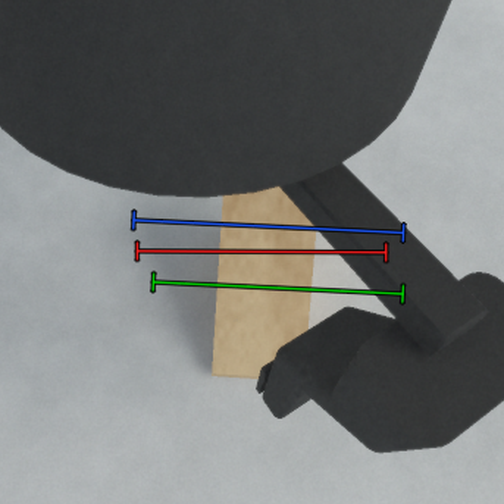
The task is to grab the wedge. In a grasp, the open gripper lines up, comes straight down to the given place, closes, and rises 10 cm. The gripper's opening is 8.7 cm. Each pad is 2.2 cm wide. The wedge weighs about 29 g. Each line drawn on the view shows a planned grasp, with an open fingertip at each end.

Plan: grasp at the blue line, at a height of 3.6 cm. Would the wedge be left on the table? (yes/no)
no
